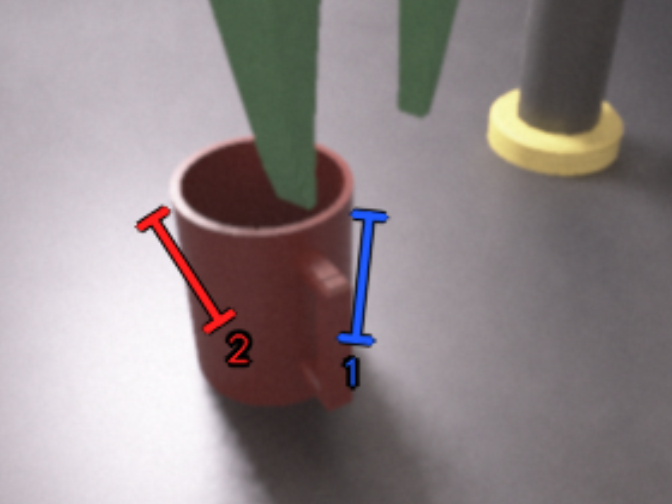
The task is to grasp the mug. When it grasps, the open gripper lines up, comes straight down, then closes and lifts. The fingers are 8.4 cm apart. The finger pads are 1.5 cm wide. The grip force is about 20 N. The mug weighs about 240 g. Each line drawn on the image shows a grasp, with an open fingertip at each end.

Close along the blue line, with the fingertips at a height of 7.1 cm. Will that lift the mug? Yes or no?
No
